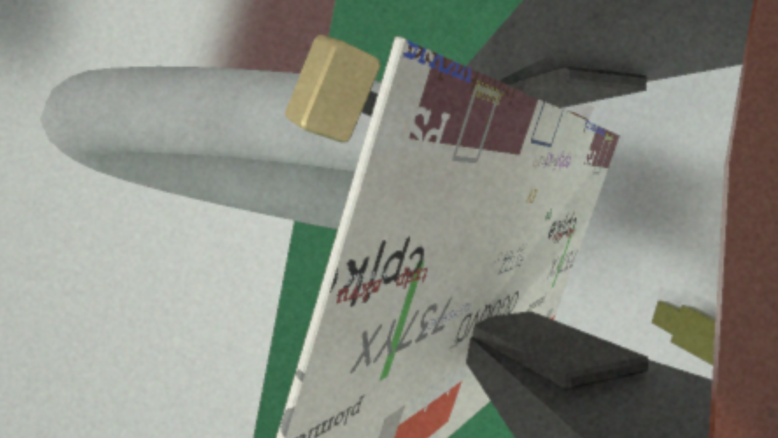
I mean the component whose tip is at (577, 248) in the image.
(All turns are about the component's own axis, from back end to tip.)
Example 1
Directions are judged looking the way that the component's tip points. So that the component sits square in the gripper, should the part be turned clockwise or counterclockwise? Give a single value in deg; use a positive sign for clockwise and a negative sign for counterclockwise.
-20

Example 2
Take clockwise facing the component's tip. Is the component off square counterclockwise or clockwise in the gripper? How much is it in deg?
counterclockwise, 20°

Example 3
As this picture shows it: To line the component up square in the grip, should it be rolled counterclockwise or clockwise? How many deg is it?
counterclockwise, 20°

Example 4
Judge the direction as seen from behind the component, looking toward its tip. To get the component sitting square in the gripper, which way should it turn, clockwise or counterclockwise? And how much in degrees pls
counterclockwise, 20°
